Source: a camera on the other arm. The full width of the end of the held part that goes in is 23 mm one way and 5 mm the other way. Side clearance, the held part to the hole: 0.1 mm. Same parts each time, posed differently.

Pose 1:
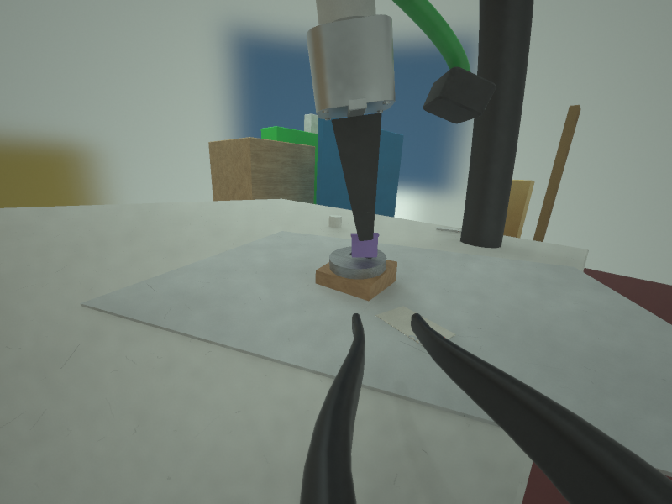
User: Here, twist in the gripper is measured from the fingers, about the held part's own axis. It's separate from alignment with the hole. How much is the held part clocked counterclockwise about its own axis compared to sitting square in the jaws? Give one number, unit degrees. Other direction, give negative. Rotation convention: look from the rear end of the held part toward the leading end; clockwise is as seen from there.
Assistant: 0
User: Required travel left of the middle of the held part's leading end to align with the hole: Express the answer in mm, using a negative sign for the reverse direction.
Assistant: +3.2
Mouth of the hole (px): (360, 255)
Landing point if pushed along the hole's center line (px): (364, 258)

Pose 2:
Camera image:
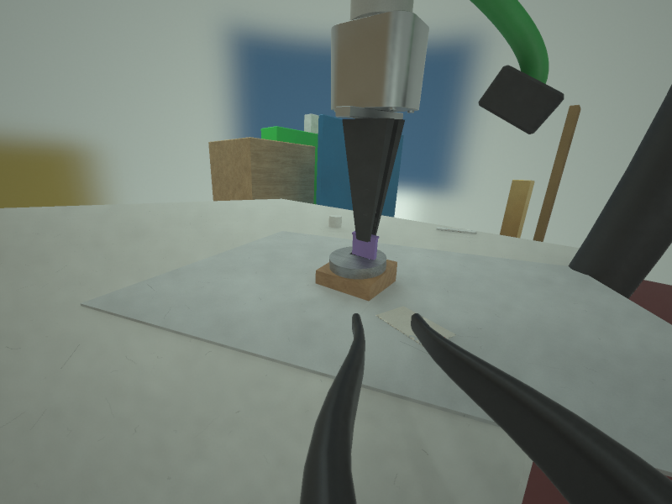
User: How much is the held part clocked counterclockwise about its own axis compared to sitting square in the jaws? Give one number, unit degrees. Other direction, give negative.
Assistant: 0
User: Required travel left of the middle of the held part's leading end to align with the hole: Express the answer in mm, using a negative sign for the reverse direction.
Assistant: +2.9
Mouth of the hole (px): (360, 255)
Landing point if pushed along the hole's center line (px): (363, 257)

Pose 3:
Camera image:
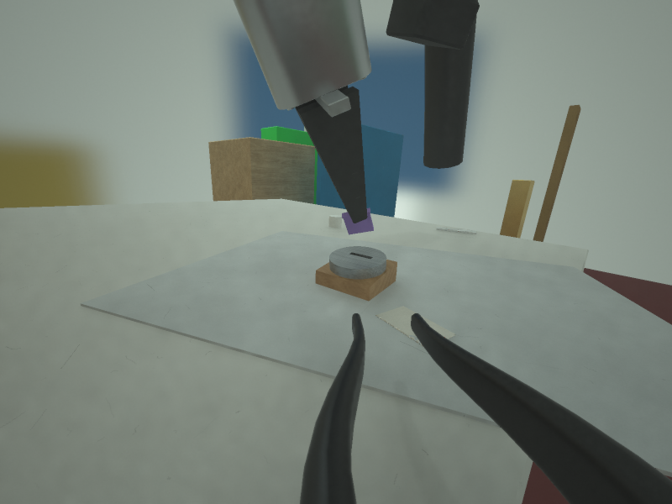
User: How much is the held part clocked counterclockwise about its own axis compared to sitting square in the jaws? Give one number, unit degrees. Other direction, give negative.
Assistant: -20
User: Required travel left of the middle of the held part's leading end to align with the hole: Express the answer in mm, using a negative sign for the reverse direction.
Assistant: -0.1
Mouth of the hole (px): (360, 255)
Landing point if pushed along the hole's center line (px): (360, 255)

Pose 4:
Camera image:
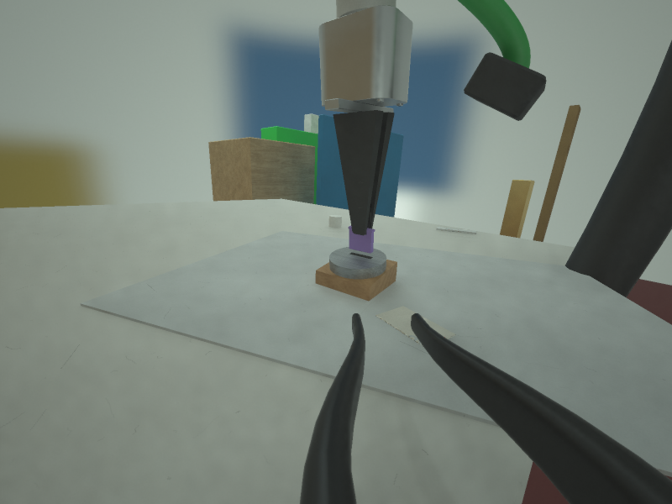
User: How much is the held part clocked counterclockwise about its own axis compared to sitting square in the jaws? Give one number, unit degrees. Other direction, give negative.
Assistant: 0
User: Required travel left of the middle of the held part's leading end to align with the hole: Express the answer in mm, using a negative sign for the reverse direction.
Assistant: 0.0
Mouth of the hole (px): (360, 255)
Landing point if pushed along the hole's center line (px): (360, 255)

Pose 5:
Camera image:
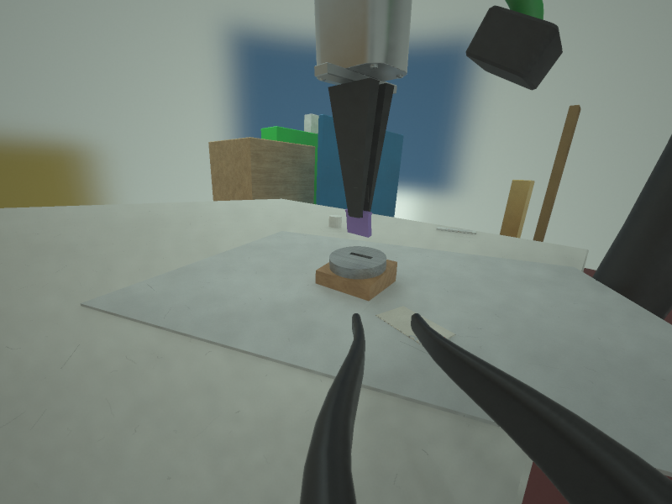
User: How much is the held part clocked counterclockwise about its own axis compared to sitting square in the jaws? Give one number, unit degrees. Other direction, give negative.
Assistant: 0
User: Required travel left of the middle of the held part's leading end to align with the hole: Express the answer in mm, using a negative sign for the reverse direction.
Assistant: -1.8
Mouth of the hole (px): (360, 255)
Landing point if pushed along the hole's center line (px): (358, 257)
